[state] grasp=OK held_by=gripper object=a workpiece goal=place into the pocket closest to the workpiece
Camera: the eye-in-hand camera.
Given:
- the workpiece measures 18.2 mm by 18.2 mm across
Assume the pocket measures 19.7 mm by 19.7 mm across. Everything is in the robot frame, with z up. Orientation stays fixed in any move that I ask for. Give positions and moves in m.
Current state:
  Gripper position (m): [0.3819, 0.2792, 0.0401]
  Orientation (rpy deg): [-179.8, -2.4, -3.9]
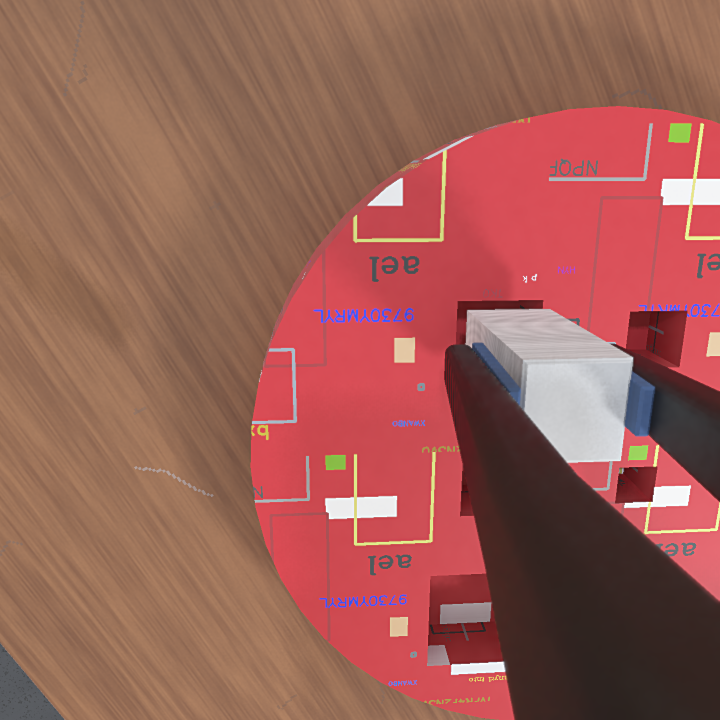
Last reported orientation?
[-179.8, -2.4, -3.9]
